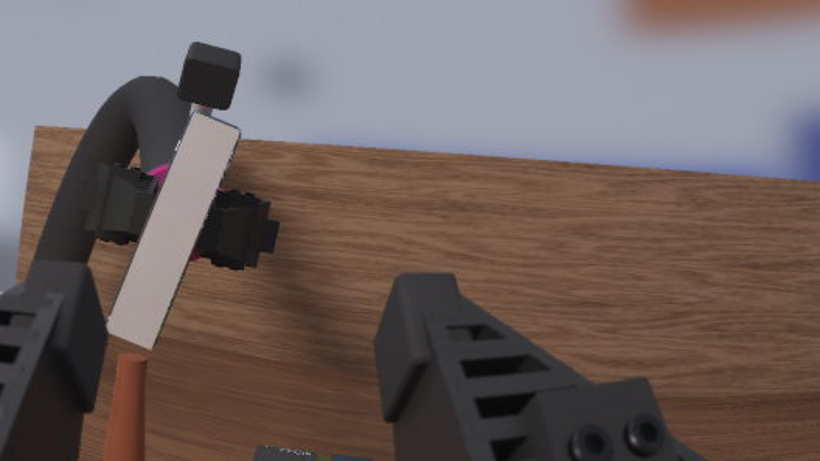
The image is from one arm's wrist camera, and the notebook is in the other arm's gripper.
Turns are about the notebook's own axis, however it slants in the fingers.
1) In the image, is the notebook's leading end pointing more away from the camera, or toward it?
Toward

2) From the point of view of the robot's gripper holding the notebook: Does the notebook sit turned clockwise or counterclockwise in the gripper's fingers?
Counterclockwise

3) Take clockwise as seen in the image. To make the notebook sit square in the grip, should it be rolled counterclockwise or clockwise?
Counterclockwise

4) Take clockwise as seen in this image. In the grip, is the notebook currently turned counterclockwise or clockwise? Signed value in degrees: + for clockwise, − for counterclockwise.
10
